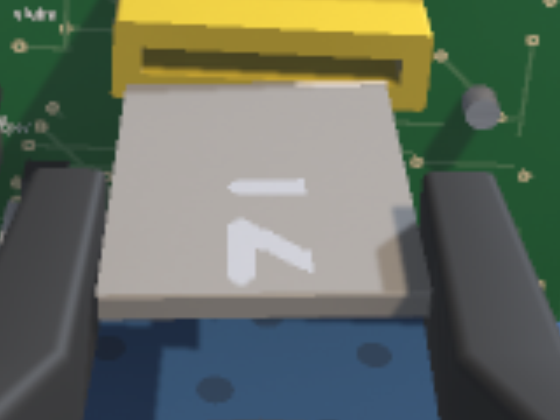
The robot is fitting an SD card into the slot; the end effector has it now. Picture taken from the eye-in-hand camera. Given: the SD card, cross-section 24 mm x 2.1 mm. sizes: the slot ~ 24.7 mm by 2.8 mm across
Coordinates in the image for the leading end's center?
(256, 92)
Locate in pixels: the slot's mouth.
(272, 67)
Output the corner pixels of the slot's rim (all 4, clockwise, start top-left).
(141, 47), (403, 60), (400, 85), (140, 73)
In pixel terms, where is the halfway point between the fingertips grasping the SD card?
(263, 228)
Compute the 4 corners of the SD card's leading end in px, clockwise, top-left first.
(126, 82), (385, 81), (384, 101), (126, 103)
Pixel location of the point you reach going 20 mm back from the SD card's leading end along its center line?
(261, 213)
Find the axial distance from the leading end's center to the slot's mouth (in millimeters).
3.1 mm
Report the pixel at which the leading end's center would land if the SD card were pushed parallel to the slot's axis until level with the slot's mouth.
(255, 75)
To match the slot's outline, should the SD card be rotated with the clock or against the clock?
with
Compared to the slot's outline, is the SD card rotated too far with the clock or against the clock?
against
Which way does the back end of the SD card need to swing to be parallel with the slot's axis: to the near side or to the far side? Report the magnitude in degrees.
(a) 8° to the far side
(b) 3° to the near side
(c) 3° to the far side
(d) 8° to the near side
c
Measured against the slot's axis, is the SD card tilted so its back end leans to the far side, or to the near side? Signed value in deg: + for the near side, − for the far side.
3
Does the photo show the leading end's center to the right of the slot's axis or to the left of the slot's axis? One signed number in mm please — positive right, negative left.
-1.6
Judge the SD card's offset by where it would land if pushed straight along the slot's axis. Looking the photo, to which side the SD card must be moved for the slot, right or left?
Right
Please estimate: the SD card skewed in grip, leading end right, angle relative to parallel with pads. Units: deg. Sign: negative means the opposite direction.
-2
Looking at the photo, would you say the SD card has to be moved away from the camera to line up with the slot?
No
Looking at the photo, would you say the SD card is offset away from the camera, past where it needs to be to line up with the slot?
Yes
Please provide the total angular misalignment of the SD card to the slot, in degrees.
3°
